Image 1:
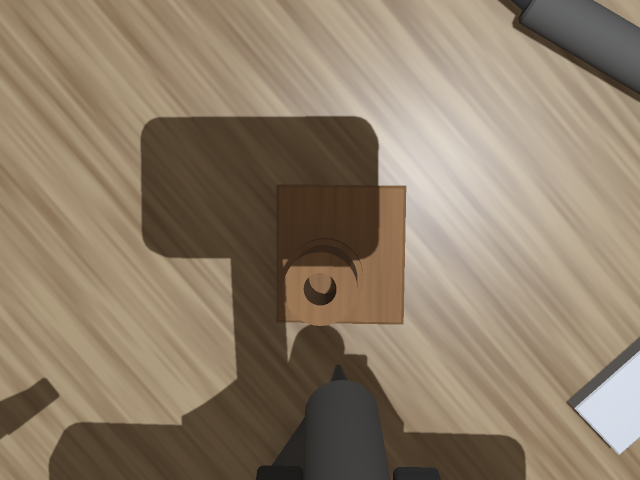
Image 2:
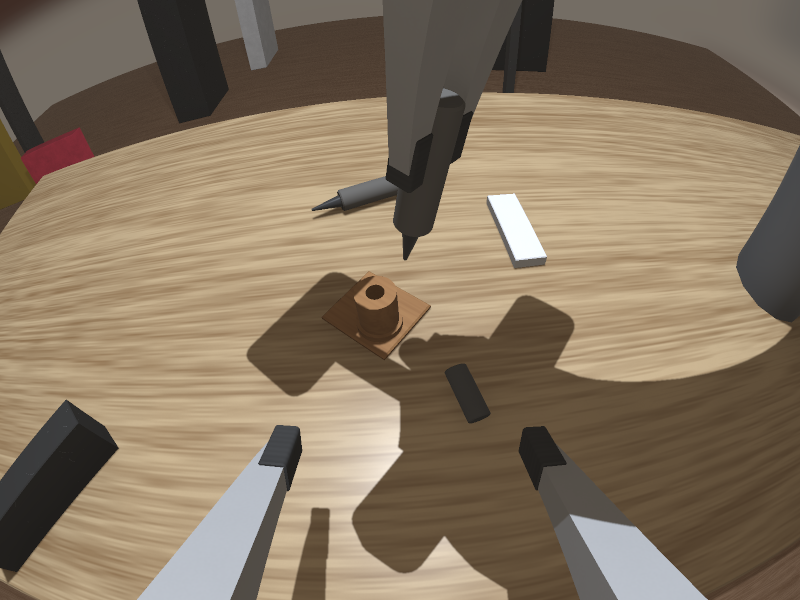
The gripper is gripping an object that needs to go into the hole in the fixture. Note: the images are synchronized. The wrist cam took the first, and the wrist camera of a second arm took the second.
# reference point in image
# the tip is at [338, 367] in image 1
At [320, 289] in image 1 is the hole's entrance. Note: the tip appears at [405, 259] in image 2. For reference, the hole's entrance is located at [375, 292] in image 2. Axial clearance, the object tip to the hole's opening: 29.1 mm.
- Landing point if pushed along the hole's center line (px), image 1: [341, 341]
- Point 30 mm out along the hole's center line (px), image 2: [368, 252]
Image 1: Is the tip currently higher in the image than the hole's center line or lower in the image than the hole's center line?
Lower
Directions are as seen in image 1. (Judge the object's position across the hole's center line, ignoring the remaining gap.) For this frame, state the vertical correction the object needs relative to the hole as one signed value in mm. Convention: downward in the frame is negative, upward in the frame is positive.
+16.4 mm
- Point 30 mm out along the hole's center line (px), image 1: [313, 307]
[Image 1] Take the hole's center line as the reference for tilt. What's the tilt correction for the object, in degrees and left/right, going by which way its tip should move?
4° right
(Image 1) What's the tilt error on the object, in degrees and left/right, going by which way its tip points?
4° left
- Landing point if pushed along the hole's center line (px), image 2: [407, 297]
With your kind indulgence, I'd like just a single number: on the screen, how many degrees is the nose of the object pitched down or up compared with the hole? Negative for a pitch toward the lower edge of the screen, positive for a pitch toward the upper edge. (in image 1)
+10°
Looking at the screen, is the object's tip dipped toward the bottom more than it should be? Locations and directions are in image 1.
No
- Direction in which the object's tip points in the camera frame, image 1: [-0.01, -0.26, 0.96]
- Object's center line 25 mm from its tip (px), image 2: [413, 220]
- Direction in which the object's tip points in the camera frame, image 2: [-0.13, 0.56, 0.82]
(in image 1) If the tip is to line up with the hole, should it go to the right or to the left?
Left
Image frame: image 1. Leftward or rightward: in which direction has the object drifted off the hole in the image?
Rightward
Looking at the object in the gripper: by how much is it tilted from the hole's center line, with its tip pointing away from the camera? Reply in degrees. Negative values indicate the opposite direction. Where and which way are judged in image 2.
4
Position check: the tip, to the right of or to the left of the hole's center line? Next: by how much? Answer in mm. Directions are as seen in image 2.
16.5 mm right
